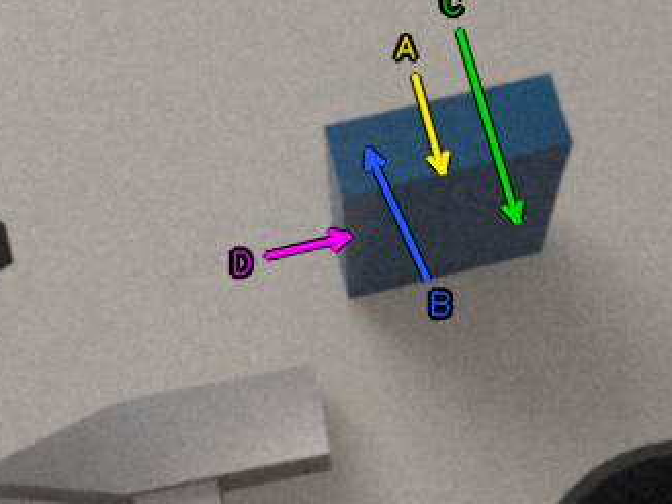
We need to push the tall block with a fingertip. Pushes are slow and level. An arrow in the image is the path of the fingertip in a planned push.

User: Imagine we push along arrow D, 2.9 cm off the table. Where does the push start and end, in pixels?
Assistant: From [268, 255] to [348, 236]

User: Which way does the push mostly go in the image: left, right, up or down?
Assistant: right

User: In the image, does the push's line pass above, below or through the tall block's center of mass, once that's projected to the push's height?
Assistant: Through it

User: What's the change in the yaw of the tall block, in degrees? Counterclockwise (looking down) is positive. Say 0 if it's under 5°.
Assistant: 0
